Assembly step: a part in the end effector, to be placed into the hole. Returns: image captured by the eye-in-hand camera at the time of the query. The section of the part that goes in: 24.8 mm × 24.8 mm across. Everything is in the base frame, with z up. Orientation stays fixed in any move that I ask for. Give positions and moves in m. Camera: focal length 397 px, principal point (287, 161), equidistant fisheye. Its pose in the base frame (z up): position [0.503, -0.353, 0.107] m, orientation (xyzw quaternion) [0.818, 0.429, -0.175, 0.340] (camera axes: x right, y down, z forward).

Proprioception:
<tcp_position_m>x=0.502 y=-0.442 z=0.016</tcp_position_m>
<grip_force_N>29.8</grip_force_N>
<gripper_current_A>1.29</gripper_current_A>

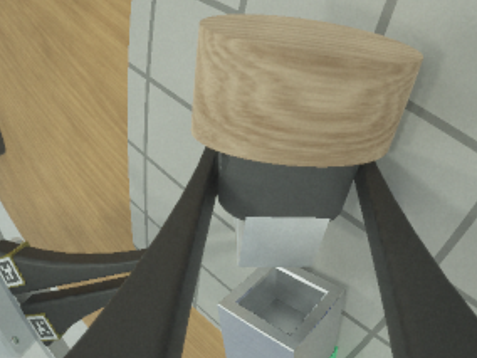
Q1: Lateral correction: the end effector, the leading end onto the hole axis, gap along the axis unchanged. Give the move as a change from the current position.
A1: x=0.003 y=0.003 z=-0.002
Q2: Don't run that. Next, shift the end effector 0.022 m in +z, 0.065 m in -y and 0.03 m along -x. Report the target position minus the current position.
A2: x=-0.030 y=-0.065 z=0.022
